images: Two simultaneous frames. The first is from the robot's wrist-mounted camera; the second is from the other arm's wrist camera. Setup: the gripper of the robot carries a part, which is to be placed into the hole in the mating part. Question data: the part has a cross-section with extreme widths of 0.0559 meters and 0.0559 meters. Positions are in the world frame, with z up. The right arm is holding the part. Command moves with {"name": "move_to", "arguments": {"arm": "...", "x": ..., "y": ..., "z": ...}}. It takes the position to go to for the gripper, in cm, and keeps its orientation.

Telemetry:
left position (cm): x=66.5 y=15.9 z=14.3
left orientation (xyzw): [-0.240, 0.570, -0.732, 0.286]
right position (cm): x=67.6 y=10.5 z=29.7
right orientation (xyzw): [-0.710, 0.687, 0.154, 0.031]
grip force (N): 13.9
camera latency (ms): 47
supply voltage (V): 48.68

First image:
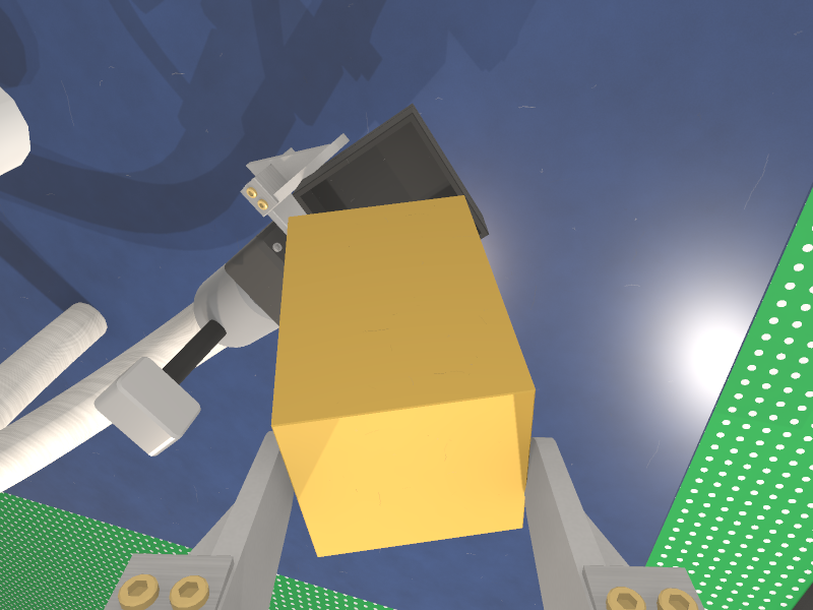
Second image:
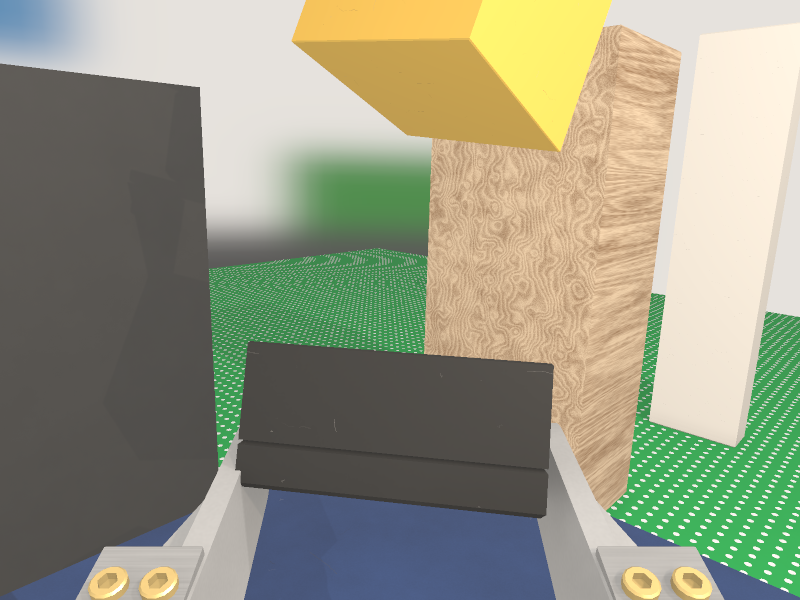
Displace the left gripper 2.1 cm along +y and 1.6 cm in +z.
{"name": "move_to", "arguments": {"arm": "left", "x": 66.5, "y": 18.0, "z": 15.9}}
